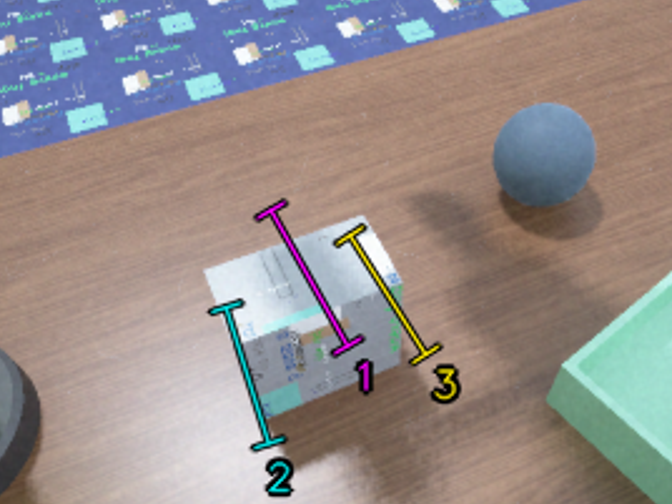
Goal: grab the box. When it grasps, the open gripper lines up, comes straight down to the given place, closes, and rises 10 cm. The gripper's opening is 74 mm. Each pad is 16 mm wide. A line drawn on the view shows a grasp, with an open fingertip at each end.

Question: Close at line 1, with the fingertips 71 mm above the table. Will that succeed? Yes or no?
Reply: No
